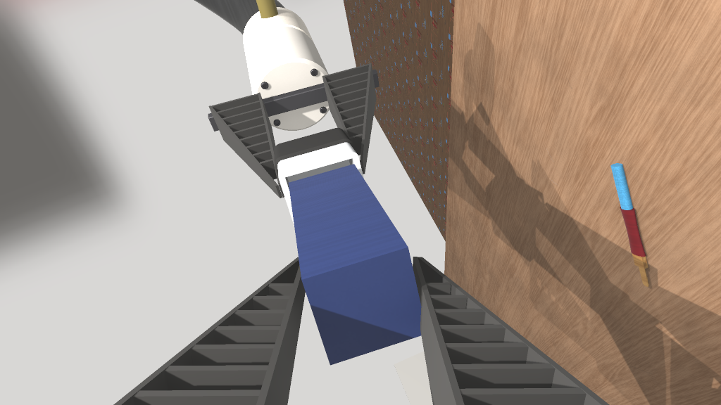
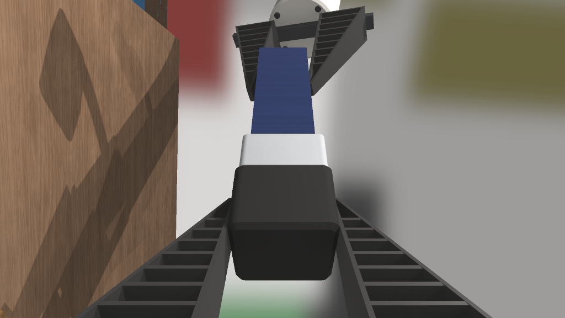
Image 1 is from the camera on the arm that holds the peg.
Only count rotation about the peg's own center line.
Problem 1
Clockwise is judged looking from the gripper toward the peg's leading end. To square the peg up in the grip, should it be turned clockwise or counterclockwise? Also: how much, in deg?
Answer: 13° clockwise
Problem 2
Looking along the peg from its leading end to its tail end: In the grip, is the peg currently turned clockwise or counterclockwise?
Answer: clockwise
